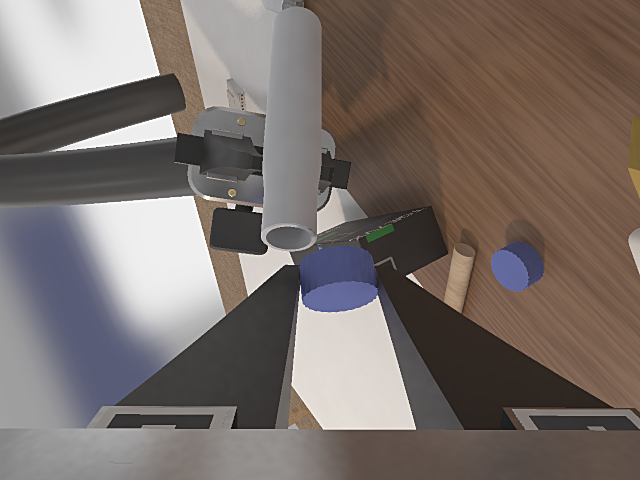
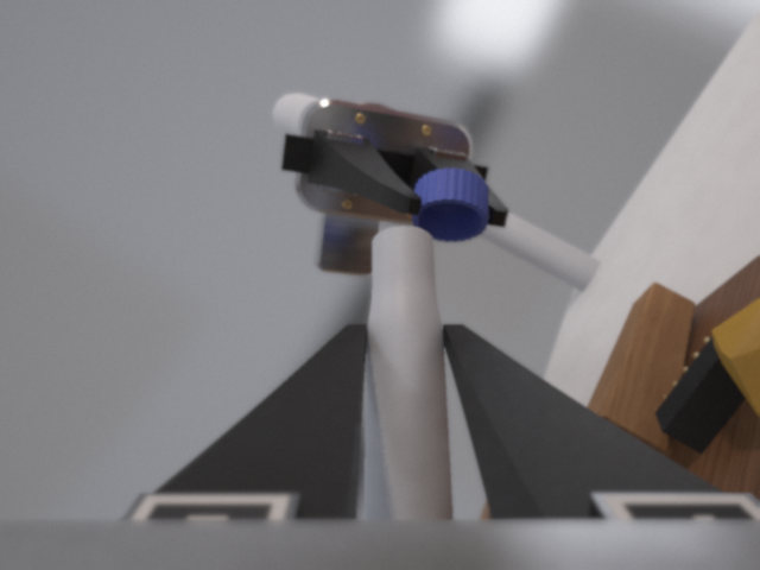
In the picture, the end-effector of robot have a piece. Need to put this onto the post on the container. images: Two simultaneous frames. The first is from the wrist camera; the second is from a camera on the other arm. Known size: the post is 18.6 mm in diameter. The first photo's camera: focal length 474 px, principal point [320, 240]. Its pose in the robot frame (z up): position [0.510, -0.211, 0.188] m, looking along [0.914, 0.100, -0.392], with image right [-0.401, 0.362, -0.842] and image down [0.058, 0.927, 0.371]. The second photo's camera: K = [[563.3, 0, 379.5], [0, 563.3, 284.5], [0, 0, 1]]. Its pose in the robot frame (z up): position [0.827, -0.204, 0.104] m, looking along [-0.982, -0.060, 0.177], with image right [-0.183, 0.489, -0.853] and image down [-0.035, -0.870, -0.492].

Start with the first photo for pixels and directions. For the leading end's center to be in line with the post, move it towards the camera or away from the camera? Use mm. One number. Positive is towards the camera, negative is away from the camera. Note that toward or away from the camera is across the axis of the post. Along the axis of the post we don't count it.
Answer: 0.4

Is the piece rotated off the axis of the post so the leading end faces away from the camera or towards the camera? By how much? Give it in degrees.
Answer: 0°

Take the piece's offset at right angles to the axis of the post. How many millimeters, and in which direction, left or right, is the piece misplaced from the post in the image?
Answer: 15.5 mm, right
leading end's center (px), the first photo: [335, 264]
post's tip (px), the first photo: [288, 238]
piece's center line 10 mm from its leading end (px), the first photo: [339, 292]
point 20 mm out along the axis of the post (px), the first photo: [286, 294]
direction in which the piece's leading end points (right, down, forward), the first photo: [-0.11, -0.86, 0.49]
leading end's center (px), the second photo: [449, 221]
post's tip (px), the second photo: [402, 241]
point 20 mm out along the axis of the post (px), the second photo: [401, 187]
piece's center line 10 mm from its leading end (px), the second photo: [451, 196]
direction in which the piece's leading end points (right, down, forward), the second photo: [-0.11, 0.88, -0.46]
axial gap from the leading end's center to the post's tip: 9.1 mm
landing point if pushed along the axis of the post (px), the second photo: [451, 246]
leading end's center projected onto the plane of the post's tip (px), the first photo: [335, 239]

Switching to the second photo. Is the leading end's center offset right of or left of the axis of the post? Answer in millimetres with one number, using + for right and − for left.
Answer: 14.8
